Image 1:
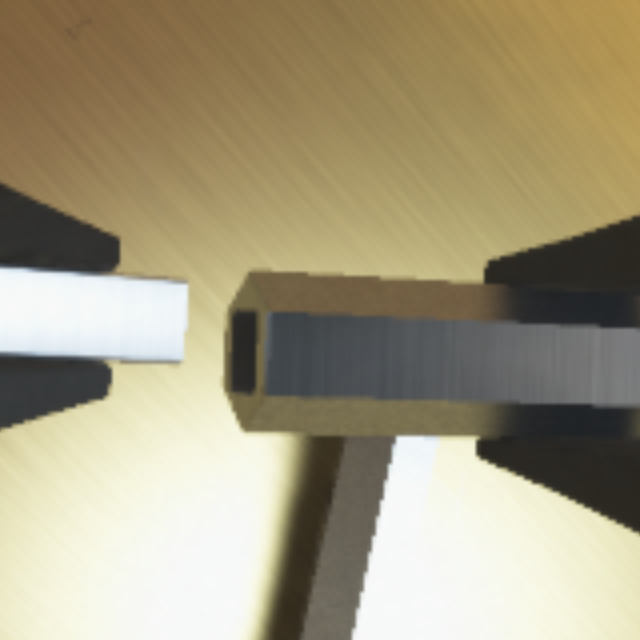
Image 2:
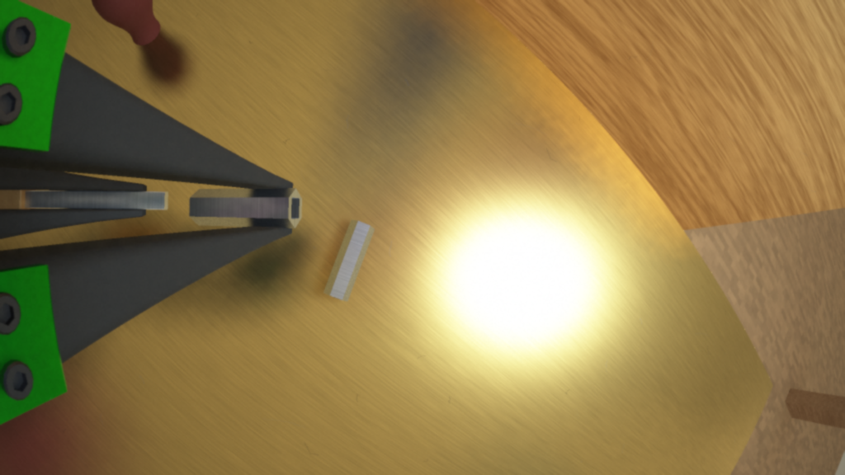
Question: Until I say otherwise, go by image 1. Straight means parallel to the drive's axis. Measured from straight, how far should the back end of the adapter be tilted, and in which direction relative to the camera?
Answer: 30°, away from the camera
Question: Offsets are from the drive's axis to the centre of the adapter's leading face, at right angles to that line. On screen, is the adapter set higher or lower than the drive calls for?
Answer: lower
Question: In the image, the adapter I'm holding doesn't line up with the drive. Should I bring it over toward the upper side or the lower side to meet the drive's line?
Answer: upper
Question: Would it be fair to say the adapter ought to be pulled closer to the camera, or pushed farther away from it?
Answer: pulled
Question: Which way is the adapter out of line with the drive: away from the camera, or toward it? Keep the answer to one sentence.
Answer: It is out of line away from the camera.
